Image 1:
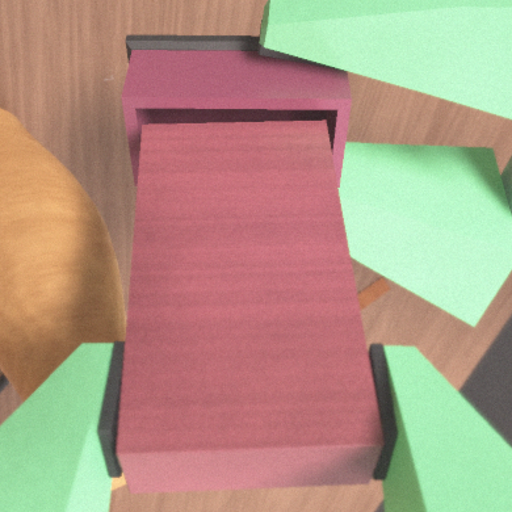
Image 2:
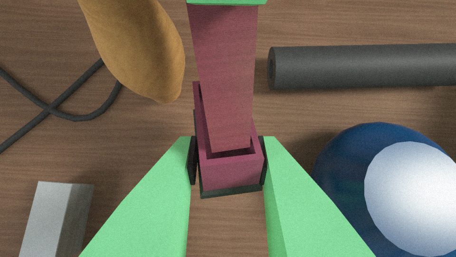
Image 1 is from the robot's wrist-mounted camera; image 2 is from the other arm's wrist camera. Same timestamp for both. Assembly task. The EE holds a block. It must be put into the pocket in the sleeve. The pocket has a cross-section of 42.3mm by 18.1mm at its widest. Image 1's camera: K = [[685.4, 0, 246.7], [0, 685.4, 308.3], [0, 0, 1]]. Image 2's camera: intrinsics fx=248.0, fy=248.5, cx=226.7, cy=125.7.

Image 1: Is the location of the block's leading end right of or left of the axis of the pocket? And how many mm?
0.4 mm left
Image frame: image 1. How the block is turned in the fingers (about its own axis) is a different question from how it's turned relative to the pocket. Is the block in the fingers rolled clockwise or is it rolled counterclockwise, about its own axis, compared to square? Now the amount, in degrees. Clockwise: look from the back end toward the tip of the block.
0°
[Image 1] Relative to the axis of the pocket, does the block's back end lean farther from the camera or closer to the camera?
farther
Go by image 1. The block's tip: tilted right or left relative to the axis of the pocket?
left
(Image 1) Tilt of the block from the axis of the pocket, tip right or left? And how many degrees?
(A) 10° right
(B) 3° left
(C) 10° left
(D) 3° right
B
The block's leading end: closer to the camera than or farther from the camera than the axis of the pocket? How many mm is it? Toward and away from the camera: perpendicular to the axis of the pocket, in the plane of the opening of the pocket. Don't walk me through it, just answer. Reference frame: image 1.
0.2 mm closer
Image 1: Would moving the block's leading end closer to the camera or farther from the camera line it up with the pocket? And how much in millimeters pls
0.2 mm farther
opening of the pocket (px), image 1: (236, 145)
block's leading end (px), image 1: (234, 148)
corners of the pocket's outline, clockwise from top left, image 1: (135, 108), (337, 109), (329, 179), (144, 177)
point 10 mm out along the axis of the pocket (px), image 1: (235, 173)
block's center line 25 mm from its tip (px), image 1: (238, 232)
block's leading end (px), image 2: (223, 111)
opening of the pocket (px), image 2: (223, 114)
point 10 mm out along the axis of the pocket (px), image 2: (223, 97)
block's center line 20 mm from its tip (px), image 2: (220, 74)
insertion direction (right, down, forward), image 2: [-0.01, 0.65, 0.76]
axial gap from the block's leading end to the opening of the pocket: 1.5 mm
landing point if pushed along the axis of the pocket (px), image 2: (223, 114)
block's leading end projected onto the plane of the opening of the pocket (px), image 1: (234, 144)
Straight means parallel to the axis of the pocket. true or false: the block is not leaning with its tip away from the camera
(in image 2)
false
